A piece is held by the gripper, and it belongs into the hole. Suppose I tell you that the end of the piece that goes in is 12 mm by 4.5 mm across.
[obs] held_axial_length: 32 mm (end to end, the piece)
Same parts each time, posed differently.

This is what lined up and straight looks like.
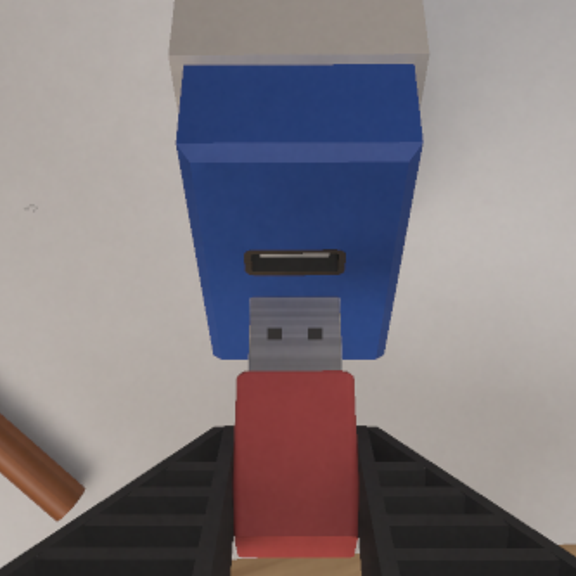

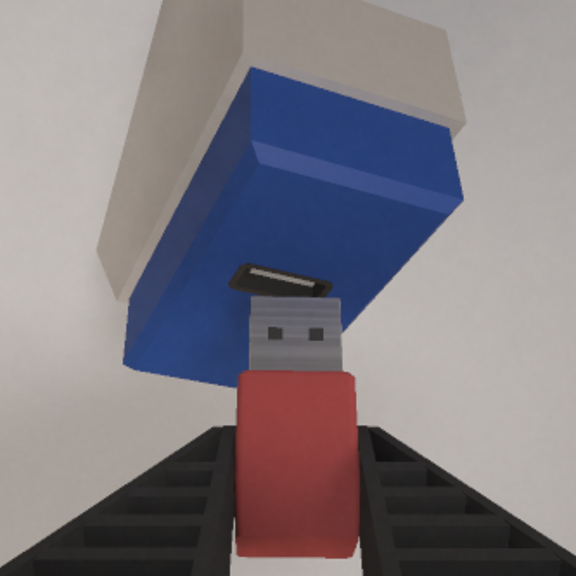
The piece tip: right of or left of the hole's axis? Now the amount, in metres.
0.002 m right
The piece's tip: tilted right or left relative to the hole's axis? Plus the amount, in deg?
2 degrees right
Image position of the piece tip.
(295, 304)
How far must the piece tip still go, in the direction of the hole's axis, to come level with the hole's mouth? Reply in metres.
0.005 m

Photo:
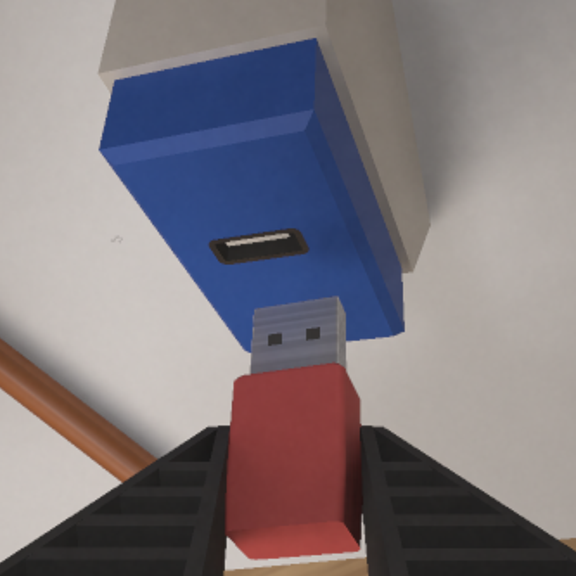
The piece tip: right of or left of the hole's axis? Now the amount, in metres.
0.006 m right
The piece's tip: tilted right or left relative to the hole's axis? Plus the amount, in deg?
0 degrees
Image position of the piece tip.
(299, 310)
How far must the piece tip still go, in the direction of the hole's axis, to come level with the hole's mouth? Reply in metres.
0.011 m
